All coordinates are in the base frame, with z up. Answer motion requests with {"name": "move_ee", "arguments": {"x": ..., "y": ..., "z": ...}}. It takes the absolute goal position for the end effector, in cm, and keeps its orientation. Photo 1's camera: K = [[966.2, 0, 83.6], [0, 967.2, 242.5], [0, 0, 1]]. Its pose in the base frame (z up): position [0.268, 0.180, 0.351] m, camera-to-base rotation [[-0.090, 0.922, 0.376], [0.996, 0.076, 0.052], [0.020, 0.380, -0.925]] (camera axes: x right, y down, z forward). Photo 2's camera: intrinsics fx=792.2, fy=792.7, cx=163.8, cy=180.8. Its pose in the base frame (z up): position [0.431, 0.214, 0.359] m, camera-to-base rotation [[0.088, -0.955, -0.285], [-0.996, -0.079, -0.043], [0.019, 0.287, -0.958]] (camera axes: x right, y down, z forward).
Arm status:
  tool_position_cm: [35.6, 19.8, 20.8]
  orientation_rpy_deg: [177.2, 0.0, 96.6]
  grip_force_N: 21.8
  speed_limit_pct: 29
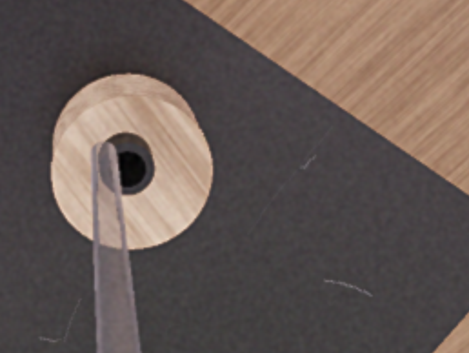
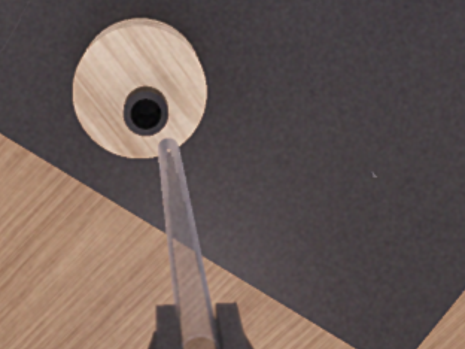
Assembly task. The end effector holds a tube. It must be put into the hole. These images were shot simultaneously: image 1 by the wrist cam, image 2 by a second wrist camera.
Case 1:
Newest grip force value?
21.8 N
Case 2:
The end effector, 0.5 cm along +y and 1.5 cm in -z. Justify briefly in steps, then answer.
Now at [35.6, 19.8, 20.8]
Move by [0.0, 0.5, -1.5]
x: 35.6 + 0.0 = 35.6
y: 19.8 + 0.5 = 20.3
z: 20.8 - 1.5 = 19.3
=> {"name": "move_ee", "arguments": {"x": 35.6, "y": 20.3, "z": 19.3}}
